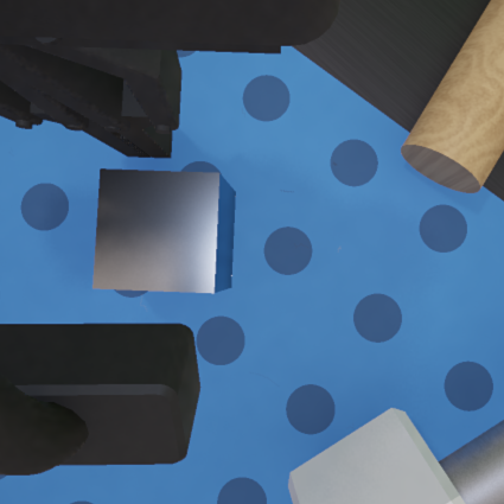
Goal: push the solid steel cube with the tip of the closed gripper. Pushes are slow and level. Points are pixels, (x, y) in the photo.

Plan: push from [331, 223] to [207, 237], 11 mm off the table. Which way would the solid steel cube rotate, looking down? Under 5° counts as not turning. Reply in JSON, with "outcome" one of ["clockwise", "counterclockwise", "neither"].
{"outcome": "neither"}
